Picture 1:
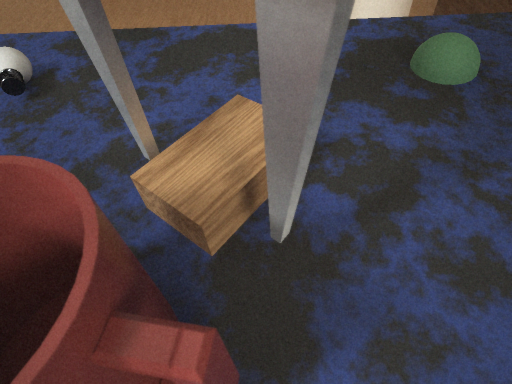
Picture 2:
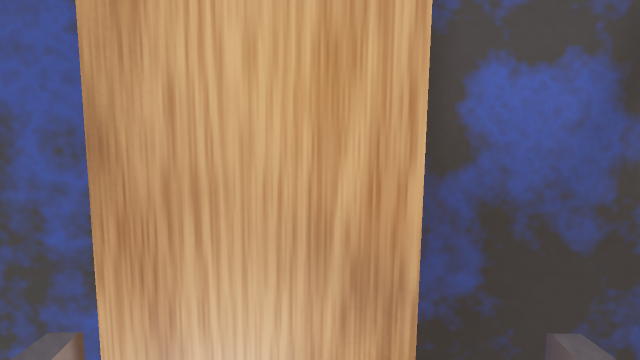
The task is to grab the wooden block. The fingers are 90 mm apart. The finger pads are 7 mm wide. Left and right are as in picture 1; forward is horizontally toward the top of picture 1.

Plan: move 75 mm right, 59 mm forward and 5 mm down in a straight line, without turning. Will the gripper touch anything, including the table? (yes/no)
yes
